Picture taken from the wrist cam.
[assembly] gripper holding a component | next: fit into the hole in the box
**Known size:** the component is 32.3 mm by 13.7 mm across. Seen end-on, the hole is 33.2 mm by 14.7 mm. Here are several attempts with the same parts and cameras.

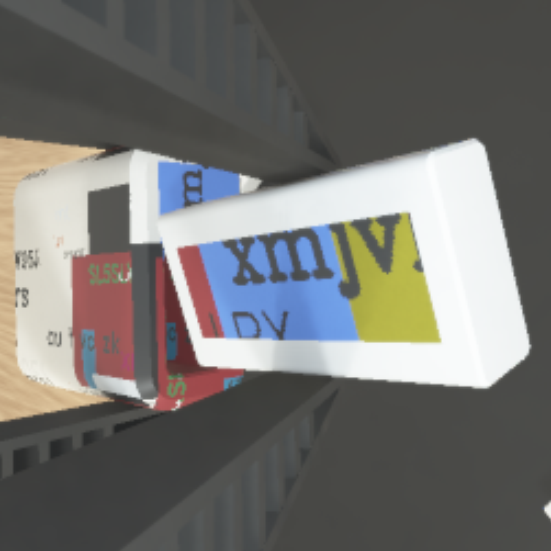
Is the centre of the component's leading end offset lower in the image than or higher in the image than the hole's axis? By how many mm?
3 mm higher
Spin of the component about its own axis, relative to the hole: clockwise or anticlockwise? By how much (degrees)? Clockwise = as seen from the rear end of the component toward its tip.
16 degrees anticlockwise
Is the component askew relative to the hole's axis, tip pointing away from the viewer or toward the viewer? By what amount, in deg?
2 degrees away
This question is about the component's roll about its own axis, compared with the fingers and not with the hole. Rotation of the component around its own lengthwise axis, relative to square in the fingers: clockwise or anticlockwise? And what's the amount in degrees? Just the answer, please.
16 degrees anticlockwise
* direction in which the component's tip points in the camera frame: [-0.68, 0.08, 0.73]

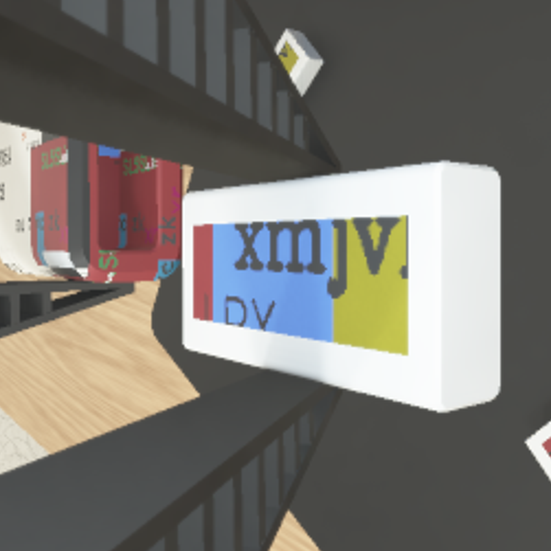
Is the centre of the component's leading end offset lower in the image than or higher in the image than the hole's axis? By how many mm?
21 mm lower
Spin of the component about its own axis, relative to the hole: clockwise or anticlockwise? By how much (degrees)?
0 degrees
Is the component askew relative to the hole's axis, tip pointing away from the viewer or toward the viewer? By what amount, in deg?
0 degrees
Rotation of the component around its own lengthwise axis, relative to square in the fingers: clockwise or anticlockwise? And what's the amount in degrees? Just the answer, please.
0 degrees
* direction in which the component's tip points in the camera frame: [-0.63, 0.00, 0.78]

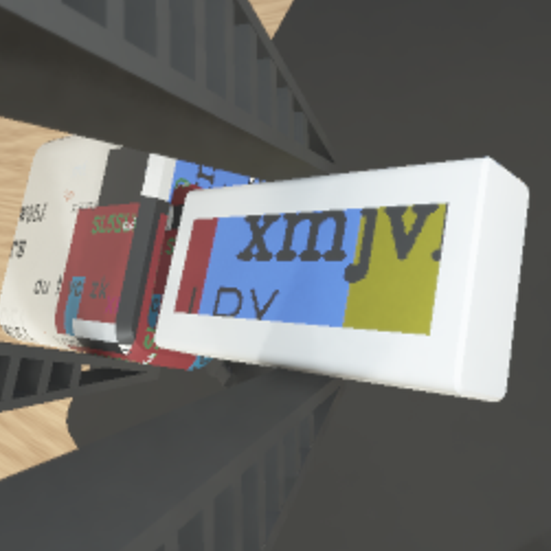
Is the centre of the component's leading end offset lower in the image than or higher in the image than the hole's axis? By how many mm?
3 mm lower
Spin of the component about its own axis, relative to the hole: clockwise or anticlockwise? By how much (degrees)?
2 degrees clockwise
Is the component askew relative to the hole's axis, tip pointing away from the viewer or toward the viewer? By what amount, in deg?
0 degrees
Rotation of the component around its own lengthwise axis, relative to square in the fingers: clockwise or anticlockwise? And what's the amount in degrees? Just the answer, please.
16 degrees clockwise
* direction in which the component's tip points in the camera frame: [-0.73, 0.01, 0.68]

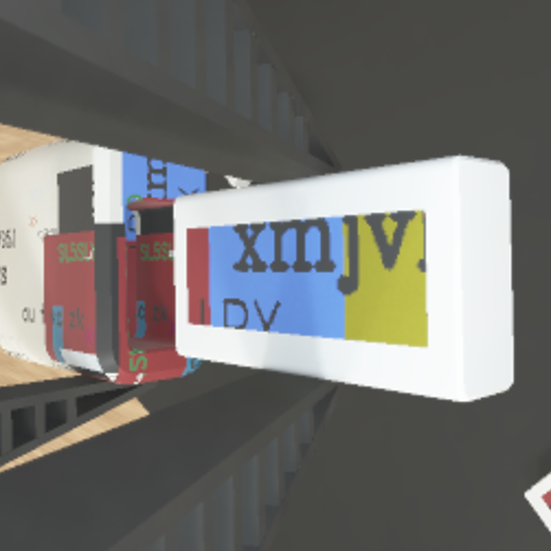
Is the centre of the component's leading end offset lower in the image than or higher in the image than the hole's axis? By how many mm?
0 mm
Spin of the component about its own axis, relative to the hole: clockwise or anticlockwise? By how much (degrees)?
0 degrees
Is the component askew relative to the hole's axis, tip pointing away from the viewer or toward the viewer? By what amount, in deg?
0 degrees
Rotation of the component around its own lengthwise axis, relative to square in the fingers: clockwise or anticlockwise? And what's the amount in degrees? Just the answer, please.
0 degrees
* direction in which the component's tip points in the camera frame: [-0.69, 0.02, 0.72]

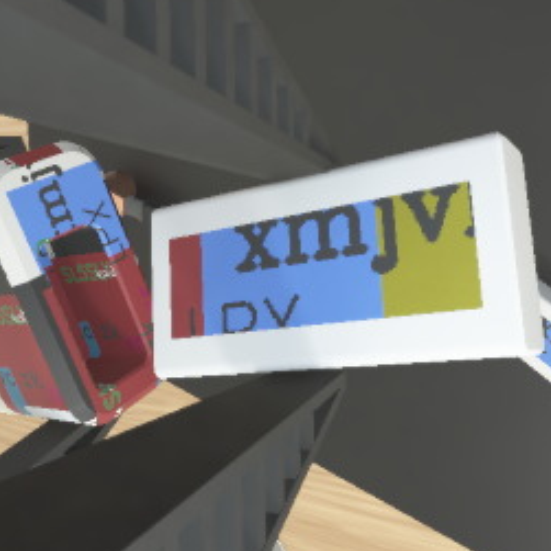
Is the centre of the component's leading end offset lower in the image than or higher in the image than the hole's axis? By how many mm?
2 mm higher
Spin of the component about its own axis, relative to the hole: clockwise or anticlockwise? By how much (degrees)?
29 degrees clockwise
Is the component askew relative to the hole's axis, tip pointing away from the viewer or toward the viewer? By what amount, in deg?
9 degrees toward
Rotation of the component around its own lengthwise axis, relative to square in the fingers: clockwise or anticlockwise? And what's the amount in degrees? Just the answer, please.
7 degrees clockwise
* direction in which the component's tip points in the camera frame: [-0.86, 0.14, 0.49]

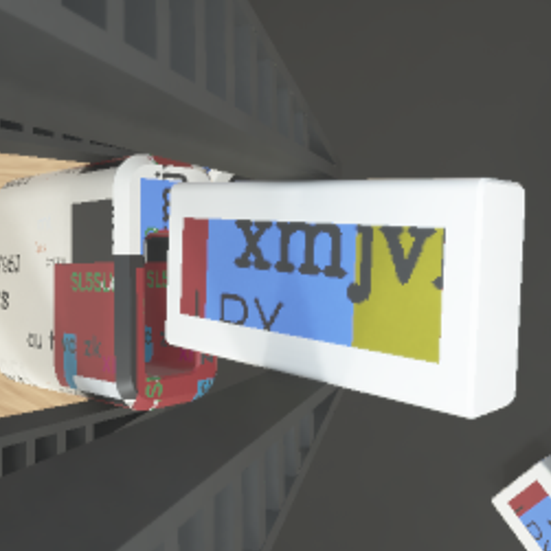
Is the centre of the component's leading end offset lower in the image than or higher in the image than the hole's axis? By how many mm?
9 mm higher
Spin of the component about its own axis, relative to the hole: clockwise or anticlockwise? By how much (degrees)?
0 degrees
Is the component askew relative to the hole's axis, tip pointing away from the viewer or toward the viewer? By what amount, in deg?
0 degrees
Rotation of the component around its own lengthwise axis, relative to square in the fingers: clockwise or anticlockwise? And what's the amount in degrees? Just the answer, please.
0 degrees
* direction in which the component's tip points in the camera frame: [-0.74, -0.05, 0.67]

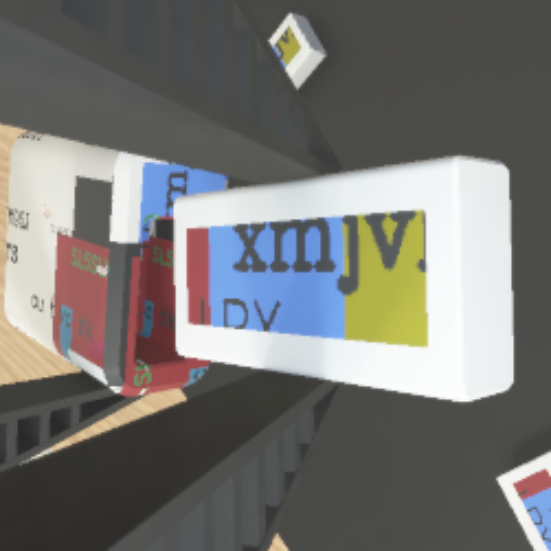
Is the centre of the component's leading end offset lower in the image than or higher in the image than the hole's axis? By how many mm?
6 mm higher
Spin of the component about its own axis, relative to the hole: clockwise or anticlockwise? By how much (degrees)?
1 degree clockwise
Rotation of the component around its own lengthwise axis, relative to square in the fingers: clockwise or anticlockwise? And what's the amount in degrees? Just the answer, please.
0 degrees
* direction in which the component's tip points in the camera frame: [-0.69, 0.02, 0.72]

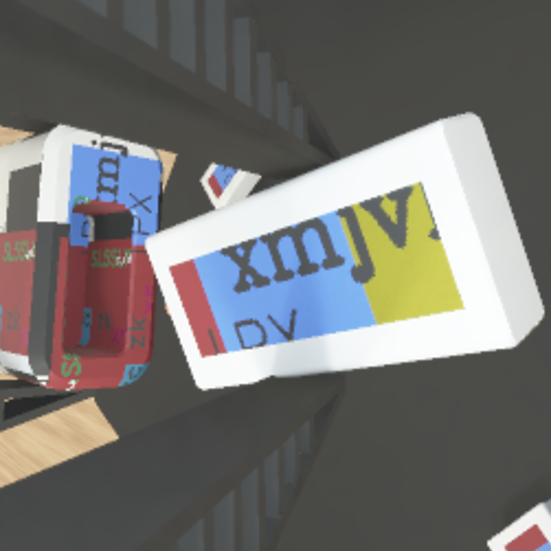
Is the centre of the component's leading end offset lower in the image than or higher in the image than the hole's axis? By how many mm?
5 mm lower
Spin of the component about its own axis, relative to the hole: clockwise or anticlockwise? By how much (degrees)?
21 degrees anticlockwise
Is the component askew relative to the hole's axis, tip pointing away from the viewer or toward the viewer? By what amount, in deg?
4 degrees toward
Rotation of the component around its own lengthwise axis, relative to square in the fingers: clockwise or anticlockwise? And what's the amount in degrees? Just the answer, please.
15 degrees anticlockwise
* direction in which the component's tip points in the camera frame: [-0.73, 0.22, 0.64]
